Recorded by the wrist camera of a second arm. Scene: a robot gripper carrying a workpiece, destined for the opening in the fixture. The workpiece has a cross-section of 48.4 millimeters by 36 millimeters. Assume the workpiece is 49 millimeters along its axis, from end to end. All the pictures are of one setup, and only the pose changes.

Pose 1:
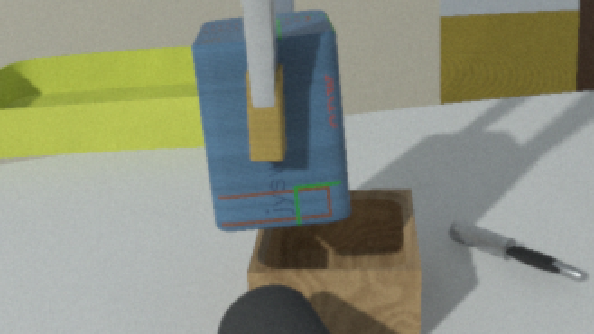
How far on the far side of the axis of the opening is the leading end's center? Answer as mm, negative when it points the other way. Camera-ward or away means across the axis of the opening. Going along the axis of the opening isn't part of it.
-5.0
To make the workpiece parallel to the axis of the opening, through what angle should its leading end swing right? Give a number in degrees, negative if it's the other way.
-2
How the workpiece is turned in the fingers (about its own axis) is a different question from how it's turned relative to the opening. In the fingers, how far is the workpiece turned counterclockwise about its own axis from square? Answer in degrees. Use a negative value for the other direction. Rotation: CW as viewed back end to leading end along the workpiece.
6
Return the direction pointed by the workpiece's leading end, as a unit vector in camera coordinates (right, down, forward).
[0.11, 0.89, 0.44]
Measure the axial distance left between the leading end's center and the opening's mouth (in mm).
12.0 mm

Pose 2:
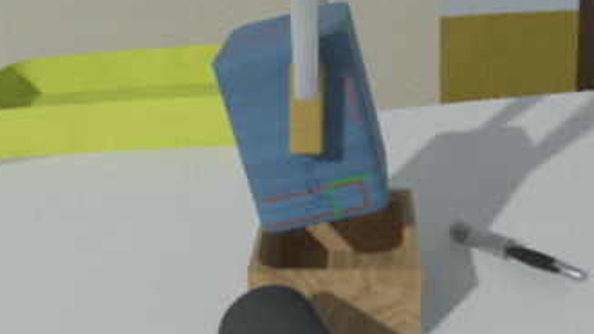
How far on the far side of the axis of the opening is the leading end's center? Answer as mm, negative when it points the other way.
2.6
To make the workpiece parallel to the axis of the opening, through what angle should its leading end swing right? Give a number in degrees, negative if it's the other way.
-12
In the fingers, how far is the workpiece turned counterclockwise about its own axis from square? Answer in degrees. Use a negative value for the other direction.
0
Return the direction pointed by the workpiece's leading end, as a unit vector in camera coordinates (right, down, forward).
[0.28, 0.85, 0.45]
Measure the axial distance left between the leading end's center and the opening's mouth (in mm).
10.7 mm

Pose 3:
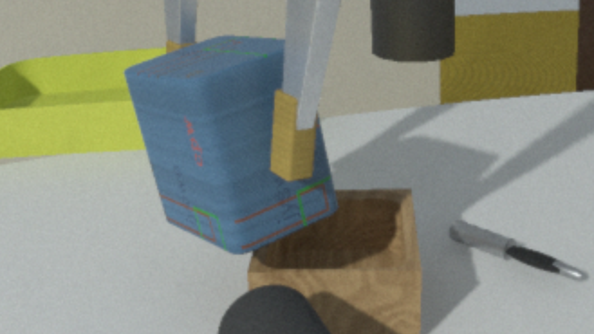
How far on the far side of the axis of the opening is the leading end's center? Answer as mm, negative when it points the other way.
2.0
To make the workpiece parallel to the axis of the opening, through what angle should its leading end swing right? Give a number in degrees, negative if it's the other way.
-9
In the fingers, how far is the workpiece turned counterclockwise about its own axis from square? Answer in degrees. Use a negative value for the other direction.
1
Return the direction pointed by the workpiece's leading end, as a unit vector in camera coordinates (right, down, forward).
[0.23, 0.86, 0.45]
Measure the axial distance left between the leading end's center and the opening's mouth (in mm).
4.3 mm

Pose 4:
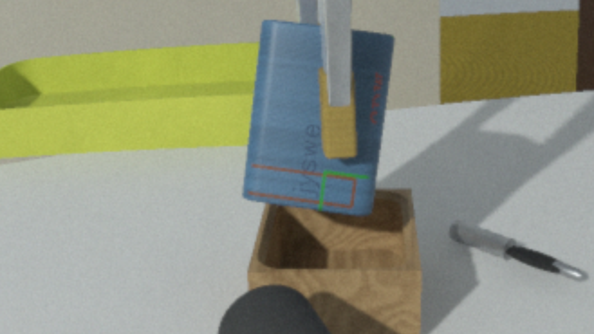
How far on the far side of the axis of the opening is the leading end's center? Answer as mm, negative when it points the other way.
4.3
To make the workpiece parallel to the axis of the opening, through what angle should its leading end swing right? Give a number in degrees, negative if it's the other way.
10
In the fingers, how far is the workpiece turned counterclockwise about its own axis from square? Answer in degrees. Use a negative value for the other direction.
-12
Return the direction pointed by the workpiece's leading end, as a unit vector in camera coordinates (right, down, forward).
[-0.11, 0.95, 0.28]
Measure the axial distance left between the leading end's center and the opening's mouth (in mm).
8.0 mm

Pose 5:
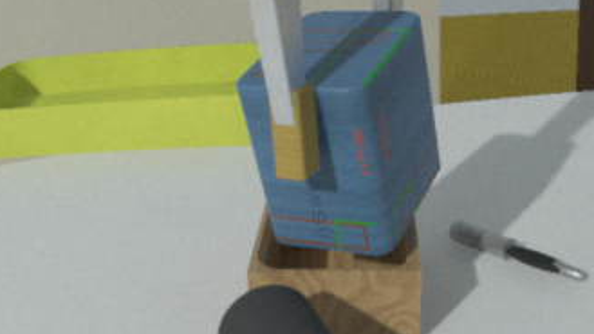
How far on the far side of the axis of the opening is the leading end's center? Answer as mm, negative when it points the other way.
-1.9
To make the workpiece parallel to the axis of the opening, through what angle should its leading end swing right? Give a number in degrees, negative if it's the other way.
-8
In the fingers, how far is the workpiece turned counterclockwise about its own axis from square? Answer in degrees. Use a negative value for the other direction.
0
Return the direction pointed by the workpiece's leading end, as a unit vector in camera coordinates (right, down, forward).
[0.22, 0.76, 0.61]
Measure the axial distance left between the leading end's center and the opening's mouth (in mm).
8.5 mm

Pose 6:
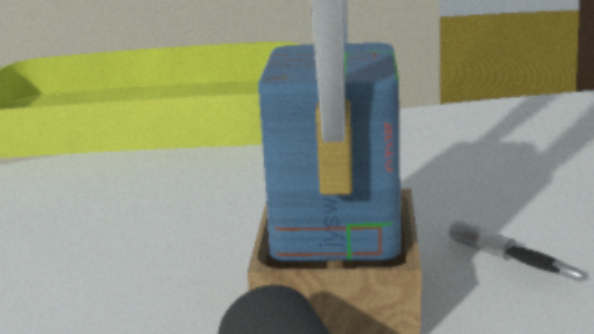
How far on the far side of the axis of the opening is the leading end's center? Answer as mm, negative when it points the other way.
0.0
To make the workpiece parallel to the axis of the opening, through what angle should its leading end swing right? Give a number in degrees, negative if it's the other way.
0
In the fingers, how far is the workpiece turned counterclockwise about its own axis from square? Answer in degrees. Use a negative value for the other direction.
0
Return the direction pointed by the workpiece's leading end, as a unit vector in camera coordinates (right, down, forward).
[0.07, 0.87, 0.48]
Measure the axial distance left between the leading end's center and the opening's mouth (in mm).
0.4 mm

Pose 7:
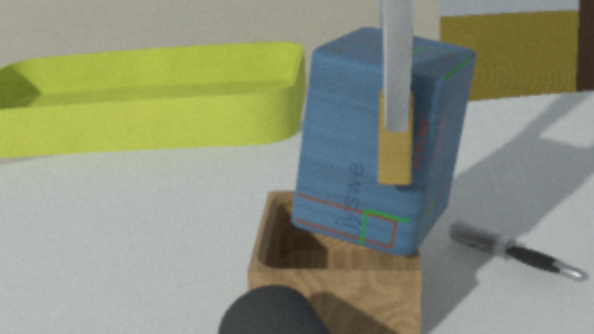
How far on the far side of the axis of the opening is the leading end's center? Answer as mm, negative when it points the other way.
-0.1
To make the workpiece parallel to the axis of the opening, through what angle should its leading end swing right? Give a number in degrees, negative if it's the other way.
10
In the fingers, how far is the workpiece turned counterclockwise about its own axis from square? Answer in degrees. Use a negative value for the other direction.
-18
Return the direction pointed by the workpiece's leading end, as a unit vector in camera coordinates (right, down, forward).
[-0.09, 0.86, 0.50]
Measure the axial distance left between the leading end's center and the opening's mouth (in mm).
4.0 mm

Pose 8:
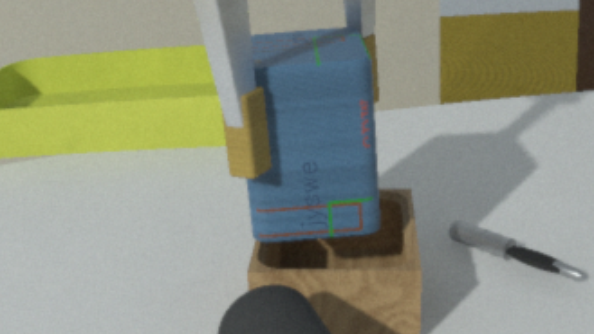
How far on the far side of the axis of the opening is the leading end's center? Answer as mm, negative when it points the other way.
6.8
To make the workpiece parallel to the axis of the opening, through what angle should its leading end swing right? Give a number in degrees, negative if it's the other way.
-2
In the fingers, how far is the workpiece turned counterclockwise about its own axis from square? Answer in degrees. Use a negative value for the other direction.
31
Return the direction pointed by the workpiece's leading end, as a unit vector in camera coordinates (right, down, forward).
[0.10, 0.88, 0.47]
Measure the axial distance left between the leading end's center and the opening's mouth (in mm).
3.6 mm
